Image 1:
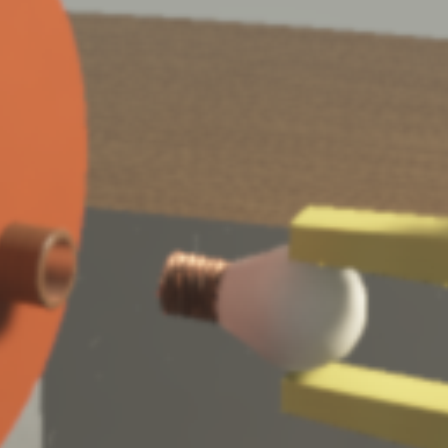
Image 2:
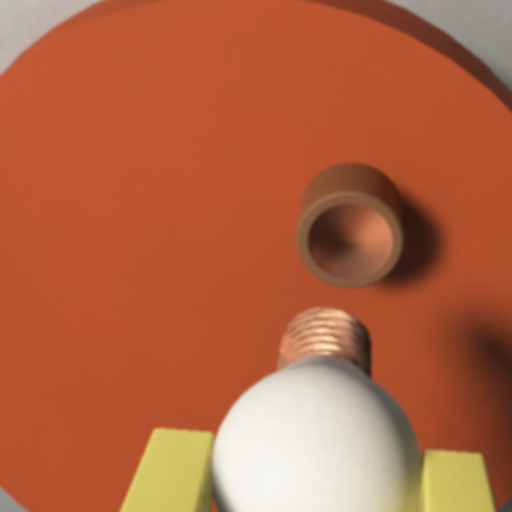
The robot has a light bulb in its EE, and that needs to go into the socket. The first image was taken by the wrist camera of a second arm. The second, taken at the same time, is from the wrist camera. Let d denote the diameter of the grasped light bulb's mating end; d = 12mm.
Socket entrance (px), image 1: (59, 269)
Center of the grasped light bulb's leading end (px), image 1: (170, 283)
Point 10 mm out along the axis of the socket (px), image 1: (103, 278)
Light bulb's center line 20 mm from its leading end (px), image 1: (270, 301)
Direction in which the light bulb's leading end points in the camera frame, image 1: [-0.94, -0.17, 0.31]
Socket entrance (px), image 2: (349, 242)
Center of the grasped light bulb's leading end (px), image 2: (326, 344)
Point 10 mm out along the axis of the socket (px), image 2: (348, 274)
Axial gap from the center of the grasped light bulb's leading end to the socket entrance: 25.3 mm
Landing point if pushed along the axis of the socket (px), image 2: (333, 253)
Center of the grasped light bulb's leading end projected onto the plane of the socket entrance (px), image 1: (53, 262)

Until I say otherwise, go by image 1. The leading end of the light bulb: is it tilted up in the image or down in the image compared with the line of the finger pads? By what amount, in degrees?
0 degrees

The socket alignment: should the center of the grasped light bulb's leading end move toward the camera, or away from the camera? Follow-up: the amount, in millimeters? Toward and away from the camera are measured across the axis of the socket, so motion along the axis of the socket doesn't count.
2.9 mm away

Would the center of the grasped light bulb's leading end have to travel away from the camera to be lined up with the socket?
Yes

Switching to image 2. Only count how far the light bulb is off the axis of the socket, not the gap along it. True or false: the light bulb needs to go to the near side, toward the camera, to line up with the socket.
True

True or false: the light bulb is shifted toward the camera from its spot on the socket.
False
